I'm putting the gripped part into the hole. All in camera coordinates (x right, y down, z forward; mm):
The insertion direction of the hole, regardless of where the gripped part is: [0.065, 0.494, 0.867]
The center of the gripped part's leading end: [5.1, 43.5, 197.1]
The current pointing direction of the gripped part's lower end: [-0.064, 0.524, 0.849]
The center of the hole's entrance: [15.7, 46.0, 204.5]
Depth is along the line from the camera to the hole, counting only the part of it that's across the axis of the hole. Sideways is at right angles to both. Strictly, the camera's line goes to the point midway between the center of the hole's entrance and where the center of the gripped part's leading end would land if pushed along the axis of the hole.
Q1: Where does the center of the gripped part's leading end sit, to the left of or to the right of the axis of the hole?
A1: left

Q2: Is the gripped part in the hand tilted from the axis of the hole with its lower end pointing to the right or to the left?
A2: left

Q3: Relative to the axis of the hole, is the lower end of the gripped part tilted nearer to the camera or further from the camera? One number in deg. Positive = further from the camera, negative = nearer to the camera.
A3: -2

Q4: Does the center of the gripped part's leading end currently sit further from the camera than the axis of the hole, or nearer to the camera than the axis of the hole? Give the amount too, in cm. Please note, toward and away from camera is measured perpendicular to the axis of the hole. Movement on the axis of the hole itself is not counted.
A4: 0.1 cm nearer
